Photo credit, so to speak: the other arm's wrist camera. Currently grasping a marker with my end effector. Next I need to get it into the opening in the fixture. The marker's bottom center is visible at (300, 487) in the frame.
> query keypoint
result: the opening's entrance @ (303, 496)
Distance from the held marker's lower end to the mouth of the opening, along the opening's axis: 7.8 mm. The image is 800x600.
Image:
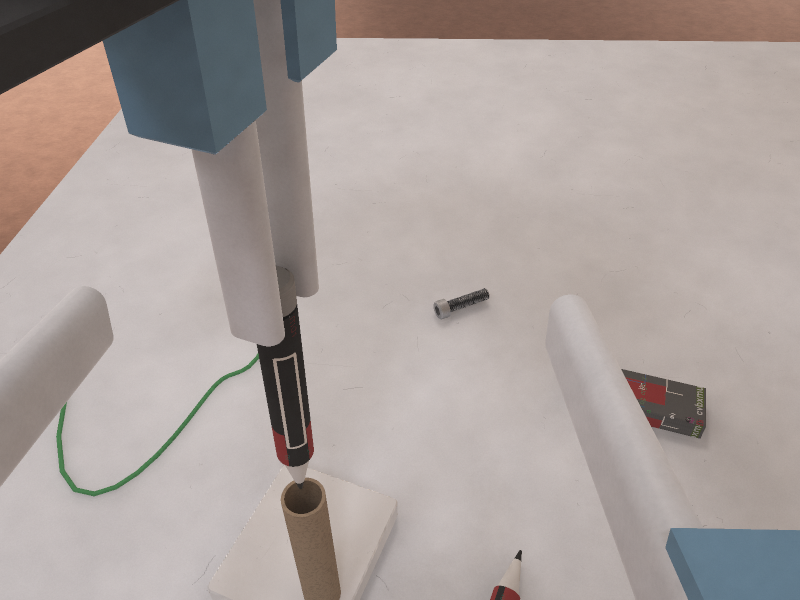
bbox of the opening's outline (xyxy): [284, 480, 322, 513]
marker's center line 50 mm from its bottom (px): (287, 394)
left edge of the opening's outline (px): (284, 501)
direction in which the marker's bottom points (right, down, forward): [-0.02, 0.74, 0.67]
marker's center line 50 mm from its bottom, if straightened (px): (281, 393)
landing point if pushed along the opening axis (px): (303, 500)
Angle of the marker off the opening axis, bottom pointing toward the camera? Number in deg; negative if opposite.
-1.2
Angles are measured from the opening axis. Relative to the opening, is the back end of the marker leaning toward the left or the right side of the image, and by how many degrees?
Toward the right side, 1.6 degrees
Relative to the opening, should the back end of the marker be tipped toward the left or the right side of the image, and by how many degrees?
Toward the left side, 1.6 degrees
